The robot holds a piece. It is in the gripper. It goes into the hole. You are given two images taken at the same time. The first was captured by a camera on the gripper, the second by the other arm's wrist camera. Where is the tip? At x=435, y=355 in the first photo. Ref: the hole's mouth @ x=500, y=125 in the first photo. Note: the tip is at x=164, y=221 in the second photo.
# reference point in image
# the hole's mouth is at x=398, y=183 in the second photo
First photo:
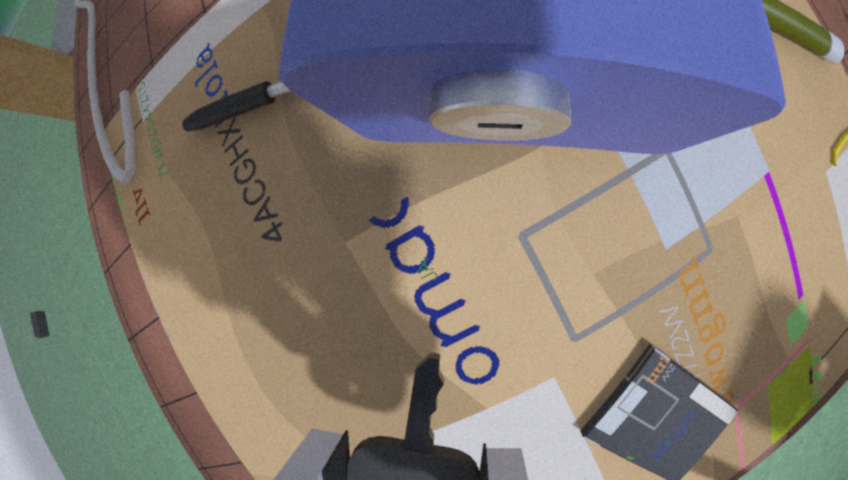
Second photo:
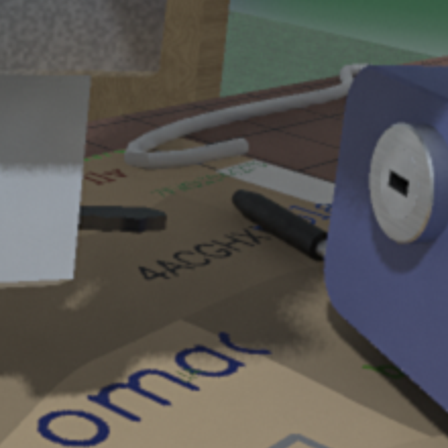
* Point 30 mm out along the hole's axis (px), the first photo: x=491, y=331
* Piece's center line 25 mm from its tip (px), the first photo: x=416, y=461
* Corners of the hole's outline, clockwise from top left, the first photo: x=477, y=122, x=523, y=124, x=521, y=129, x=477, y=127
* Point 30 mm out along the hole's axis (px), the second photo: x=236, y=186
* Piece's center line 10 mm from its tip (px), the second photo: x=106, y=220
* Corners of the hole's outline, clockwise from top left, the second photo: x=390, y=169, x=409, y=181, x=407, y=198, x=388, y=185
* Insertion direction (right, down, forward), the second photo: [0.94, -0.01, 0.35]
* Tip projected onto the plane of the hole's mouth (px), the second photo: x=365, y=214
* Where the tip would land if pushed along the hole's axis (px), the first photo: x=442, y=138
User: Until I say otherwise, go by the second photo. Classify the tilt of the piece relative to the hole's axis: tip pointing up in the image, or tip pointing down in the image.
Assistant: Down
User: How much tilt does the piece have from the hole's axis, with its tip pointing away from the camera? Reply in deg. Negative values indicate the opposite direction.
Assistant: -5.8
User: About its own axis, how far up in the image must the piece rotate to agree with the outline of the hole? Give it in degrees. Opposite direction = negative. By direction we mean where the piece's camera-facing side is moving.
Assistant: 3.1
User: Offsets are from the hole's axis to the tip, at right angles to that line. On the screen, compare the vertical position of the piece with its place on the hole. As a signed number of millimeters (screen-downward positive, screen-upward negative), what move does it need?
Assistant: -5.3 mm
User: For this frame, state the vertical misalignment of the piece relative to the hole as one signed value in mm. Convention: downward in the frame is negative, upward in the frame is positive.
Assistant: -5.3 mm
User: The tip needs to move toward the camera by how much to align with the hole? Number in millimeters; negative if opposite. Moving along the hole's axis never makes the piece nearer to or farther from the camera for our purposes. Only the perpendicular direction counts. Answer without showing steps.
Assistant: 11.8
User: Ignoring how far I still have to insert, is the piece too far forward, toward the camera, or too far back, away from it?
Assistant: It's too far back.
